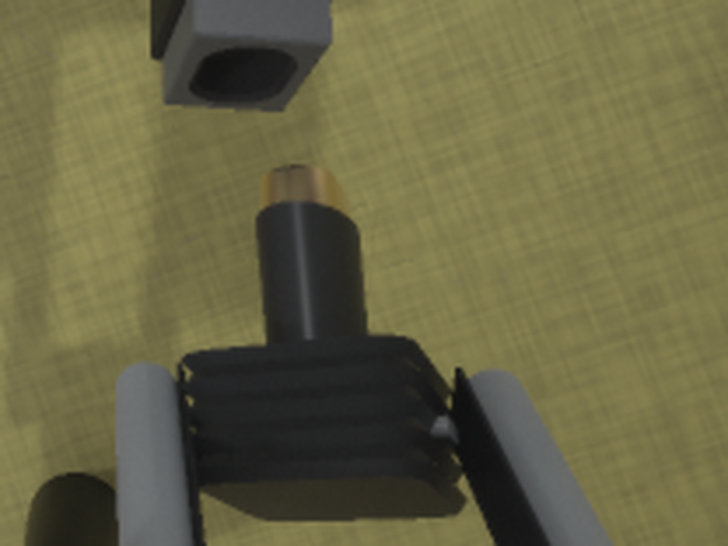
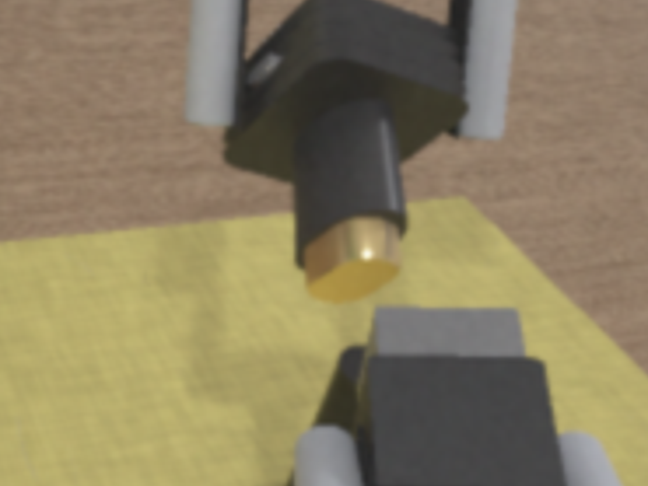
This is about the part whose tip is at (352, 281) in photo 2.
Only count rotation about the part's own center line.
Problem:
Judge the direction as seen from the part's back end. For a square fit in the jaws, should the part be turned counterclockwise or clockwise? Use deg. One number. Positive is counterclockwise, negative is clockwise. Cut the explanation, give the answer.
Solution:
-24
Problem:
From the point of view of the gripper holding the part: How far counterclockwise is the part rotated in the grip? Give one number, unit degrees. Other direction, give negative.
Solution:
24
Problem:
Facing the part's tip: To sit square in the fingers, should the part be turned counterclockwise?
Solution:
Yes
